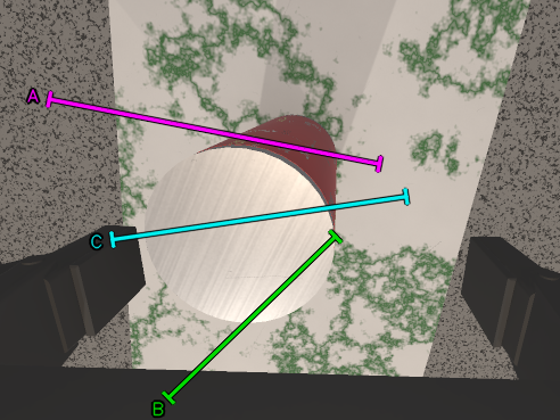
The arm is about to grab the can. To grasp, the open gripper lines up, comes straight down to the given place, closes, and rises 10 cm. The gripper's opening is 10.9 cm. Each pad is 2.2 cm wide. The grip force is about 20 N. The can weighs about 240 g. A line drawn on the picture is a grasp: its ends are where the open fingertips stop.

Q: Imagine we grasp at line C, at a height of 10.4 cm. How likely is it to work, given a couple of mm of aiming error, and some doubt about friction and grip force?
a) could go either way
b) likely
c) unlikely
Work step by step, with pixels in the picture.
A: Open fingertips: (112, 239) and (406, 196)
Way in: clear.
The fingers overlap it by 3.0 cm from their tips.
Width at the pads: 5.3 cm
Once gripped, the pads press on it head-on.
Weight: about 240 g
Center of mass: (277, 184), 0.3 cm horizontally from the middle of where it's gripped
The pads can hold that.
Answer: b
